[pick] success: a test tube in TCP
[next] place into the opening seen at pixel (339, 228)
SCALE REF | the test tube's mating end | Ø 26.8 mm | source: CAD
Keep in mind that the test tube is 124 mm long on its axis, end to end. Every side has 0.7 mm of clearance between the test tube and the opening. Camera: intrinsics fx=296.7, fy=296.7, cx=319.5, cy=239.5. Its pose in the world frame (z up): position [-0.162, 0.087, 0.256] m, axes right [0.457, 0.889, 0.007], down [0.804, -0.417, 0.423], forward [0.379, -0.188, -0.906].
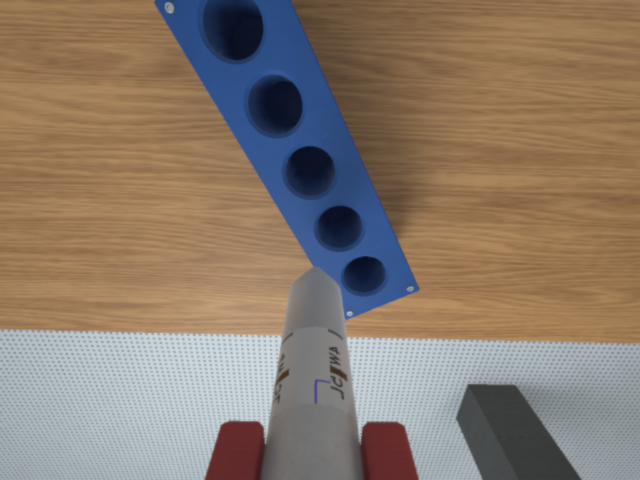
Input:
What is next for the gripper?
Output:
Shift the test tube 16.2 mm to the right and 17.6 mm nearer to the camera. Then push it straight in.
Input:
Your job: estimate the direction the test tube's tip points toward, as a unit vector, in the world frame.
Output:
[0.00, 0.00, -1.00]
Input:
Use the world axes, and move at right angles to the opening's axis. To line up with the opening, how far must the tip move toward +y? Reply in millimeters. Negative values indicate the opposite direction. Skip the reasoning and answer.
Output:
21.9
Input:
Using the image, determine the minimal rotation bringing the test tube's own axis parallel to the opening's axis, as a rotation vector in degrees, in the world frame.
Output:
[0, 0, 0]
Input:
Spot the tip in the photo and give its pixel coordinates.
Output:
(315, 271)
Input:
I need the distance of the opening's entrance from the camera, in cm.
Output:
18.1 cm
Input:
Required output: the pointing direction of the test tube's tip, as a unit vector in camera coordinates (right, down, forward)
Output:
[-0.01, -0.42, 0.91]
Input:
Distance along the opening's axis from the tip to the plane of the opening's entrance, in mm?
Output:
19.1 mm
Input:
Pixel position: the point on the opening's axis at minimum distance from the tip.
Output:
(342, 242)
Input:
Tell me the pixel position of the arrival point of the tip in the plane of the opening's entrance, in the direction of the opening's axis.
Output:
(315, 255)
